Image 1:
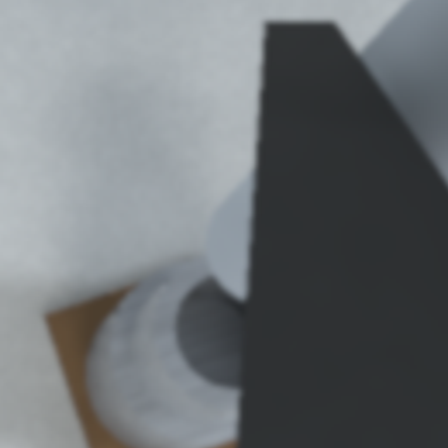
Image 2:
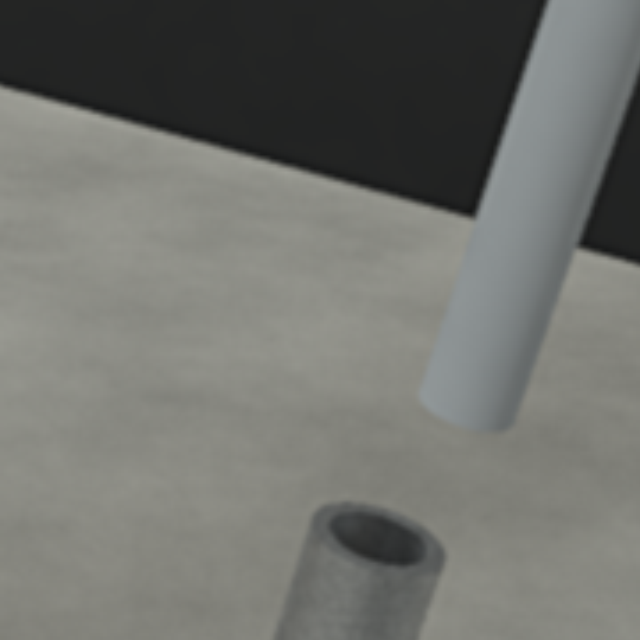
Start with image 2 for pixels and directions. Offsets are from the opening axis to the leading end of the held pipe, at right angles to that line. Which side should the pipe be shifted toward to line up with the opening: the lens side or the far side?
the far side

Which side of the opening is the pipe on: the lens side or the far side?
the lens side

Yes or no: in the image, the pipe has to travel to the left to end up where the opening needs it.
Yes

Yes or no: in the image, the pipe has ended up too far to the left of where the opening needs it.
No

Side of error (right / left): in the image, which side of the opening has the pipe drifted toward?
Right
